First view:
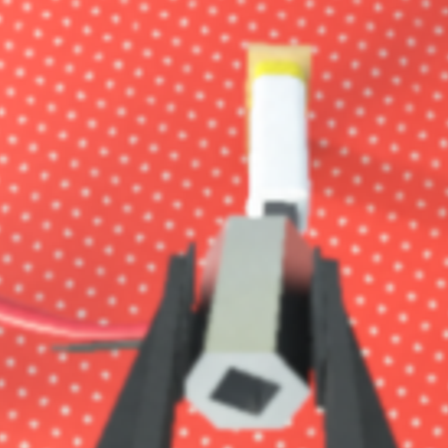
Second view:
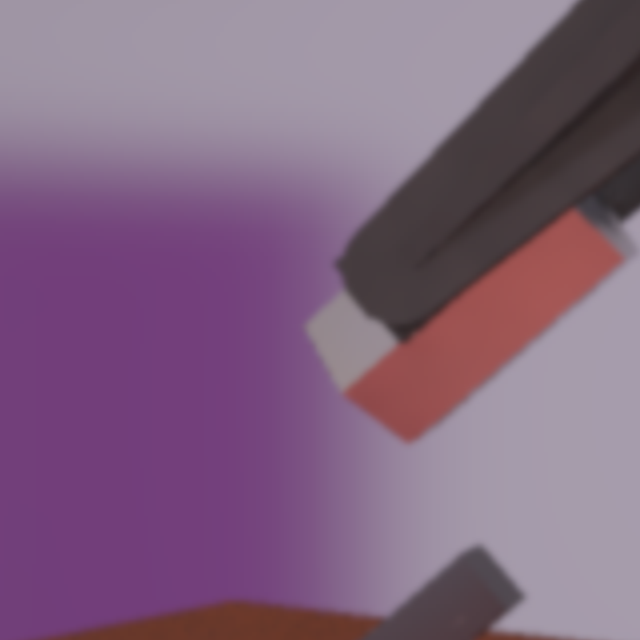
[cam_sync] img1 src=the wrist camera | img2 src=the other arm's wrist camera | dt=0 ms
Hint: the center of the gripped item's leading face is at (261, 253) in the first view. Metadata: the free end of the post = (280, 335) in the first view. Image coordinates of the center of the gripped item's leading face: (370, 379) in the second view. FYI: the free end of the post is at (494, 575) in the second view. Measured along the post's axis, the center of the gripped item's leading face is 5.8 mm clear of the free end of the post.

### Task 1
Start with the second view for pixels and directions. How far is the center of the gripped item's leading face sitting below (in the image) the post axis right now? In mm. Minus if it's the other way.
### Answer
-29.1
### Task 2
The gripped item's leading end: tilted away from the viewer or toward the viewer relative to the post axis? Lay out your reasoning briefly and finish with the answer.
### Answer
If it were straight, the gripped item would be seen about 74° from end-on
It's seen about 70° from end-on
Its rear end leans 74 - 70 = 4° toward the viewer, so its leading end points away from the viewer
Answer: Away
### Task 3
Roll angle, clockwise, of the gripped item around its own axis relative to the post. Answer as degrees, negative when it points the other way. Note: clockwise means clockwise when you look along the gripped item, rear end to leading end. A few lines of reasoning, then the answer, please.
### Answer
Across its leading end, its midline runs from (337, 320) to (405, 442)
Matched to the post, that would run from (318, 315) to (422, 443)
So it's rolled about 24° clockwise
Answer: 24
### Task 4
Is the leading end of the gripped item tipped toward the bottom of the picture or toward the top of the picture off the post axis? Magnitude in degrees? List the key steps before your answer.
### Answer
Leading end at (370, 379)
20 mm back along its center line: (486, 278)
If it were straight, that would be at (487, 276)
The difference has a component of 1.8 px toward the bottom of the picture
At about 8.14 px/mm, that's 1.8 / 8.14 = 0.2 mm
Its rear end leans asin(0.2 / 20) = 1° that way, so its leading end points toward the top of the picture
Answer: 1° up
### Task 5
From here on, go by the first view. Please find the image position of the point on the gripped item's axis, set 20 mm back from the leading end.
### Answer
(252, 324)
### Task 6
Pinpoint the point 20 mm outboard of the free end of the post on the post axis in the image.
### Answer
(280, 403)
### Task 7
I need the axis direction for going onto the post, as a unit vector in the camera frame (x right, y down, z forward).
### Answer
[0.02, -0.62, 0.78]
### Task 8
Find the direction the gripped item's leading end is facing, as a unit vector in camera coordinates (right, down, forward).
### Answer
[0.08, -0.63, 0.77]
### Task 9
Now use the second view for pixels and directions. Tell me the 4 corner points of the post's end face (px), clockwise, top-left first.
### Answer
(460, 553), (481, 542), (527, 597), (508, 610)
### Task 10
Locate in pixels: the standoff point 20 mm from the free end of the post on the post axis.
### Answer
(609, 476)
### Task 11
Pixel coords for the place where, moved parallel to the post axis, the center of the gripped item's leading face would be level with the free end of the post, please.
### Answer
(337, 409)
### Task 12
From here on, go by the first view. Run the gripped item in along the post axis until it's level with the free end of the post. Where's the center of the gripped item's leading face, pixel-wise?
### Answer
(261, 235)
